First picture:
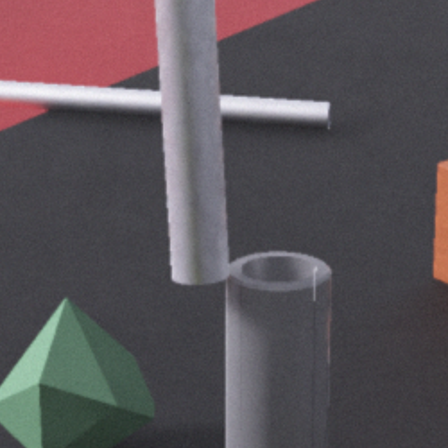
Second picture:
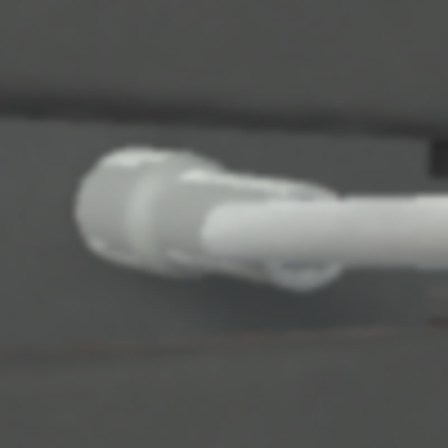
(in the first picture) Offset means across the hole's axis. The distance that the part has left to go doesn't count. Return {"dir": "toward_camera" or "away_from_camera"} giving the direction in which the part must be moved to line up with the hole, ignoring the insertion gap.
{"dir": "away_from_camera"}
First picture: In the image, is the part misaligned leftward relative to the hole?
Yes
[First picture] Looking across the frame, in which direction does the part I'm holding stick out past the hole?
To the left.
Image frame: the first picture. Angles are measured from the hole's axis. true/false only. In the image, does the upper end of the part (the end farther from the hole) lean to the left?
true
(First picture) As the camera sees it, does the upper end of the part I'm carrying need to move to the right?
Yes
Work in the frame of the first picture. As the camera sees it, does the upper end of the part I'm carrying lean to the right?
No
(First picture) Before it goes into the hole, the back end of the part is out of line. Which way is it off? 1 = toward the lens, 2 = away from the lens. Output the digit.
2
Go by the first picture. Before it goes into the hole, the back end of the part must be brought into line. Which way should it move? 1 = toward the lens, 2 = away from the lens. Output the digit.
1
